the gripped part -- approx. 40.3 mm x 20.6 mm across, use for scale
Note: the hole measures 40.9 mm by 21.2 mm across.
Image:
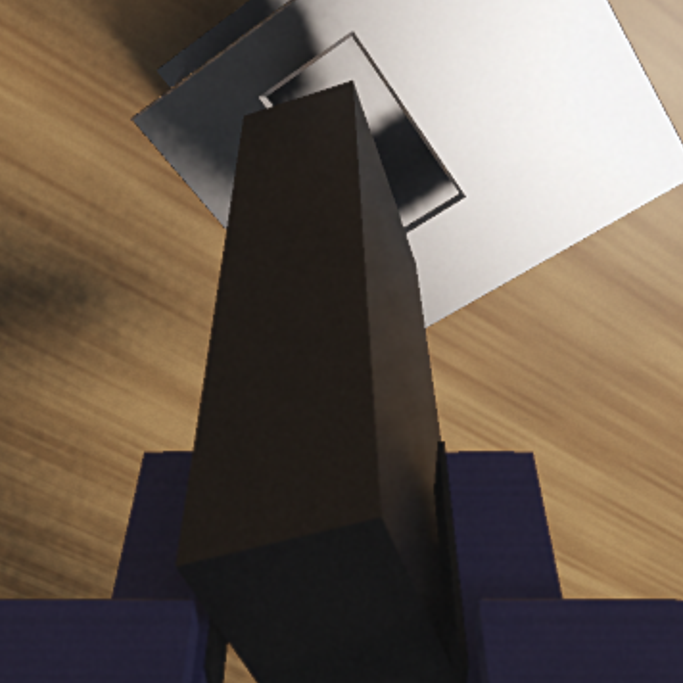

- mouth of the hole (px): (365, 148)
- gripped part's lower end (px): (334, 193)
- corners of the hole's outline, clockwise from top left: (265, 98), (351, 37), (460, 195), (378, 246)
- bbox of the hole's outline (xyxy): [265, 37, 460, 246]
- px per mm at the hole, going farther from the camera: 4.5
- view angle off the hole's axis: 22°
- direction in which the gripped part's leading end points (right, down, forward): [-0.02, -0.62, 0.78]
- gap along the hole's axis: 21.8 mm
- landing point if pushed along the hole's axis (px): (336, 149)
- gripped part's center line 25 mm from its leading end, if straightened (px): (332, 257)
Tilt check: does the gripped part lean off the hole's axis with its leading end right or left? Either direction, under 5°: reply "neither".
neither
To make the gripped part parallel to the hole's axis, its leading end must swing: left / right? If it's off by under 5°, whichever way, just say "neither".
neither
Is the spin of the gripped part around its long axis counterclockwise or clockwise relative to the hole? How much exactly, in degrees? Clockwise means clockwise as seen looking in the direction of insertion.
16° clockwise
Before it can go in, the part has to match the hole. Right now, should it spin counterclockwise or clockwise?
counterclockwise
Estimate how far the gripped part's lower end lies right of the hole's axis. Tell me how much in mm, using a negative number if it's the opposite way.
-6.2
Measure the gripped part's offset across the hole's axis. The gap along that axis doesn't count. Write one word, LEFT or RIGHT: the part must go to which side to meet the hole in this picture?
RIGHT
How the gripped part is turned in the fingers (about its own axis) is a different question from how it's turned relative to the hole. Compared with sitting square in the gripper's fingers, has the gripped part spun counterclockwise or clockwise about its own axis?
counterclockwise
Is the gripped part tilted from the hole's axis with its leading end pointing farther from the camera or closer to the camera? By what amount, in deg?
4° closer
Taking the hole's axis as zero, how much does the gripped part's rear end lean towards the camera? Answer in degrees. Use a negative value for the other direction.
-4
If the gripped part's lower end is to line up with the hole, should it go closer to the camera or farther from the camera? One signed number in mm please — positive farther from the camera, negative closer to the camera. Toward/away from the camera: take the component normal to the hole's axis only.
-0.1
